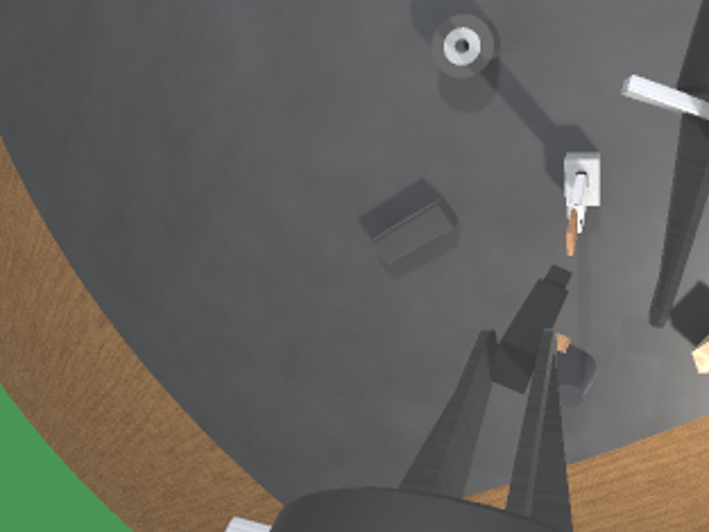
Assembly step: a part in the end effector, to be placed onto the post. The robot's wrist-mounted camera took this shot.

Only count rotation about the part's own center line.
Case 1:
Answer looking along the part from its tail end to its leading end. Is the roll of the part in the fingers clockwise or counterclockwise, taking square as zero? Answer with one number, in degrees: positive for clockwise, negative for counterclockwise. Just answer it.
23

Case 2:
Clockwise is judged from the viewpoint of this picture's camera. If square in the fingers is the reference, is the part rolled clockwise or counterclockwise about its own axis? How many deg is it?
Clockwise, 23°

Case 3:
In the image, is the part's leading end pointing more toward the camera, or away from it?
Away

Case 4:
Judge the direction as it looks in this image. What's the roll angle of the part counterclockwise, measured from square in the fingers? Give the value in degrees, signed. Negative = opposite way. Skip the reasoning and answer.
-23
